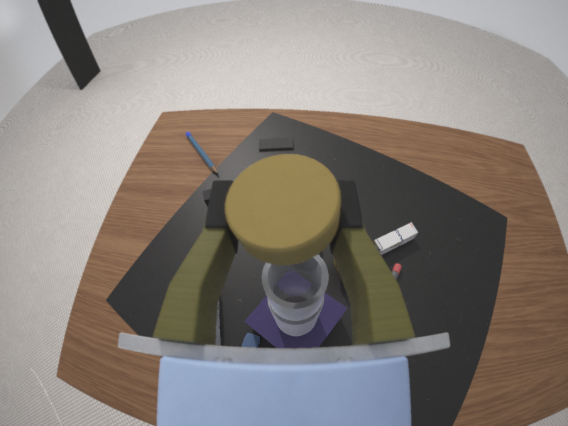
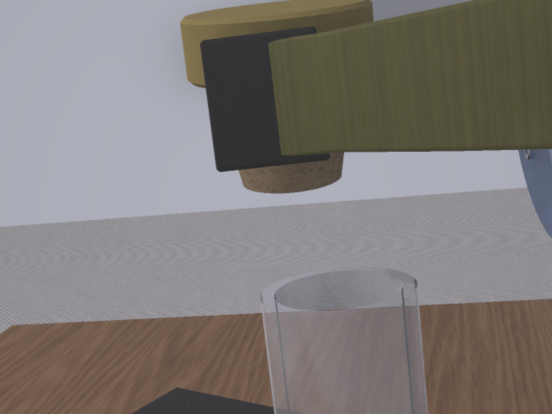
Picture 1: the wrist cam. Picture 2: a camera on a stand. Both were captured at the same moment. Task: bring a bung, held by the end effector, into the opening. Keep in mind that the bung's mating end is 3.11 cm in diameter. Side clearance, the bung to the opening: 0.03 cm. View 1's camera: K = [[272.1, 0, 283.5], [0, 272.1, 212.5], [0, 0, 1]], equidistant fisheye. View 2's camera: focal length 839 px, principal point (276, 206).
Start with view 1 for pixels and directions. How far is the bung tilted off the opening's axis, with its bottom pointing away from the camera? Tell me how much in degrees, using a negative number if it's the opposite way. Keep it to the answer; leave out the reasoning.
+1
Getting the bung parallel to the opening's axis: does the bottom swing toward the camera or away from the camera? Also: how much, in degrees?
Toward, 1°
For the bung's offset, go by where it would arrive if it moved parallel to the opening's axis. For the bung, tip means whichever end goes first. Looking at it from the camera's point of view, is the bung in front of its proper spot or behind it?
behind
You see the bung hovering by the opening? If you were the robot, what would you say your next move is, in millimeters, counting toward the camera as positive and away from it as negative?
+8.2 mm
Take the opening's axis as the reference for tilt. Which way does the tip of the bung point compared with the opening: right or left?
Right
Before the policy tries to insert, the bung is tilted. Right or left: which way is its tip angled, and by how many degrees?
Right, 6 degrees
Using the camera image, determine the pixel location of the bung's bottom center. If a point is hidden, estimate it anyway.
(293, 241)
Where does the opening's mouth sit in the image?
(295, 276)
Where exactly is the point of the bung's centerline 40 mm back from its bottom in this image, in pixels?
(280, 196)
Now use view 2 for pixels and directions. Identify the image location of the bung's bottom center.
(292, 178)
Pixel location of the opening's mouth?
(338, 289)
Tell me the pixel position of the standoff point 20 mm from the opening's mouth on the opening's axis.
(329, 210)
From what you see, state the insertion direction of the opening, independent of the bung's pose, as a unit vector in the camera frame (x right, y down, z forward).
[0.11, 0.97, 0.19]
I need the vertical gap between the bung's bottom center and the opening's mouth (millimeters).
28.6 mm
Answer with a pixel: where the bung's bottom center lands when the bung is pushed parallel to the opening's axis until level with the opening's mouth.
(304, 292)
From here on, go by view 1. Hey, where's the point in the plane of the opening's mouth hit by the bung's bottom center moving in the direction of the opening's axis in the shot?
(294, 262)
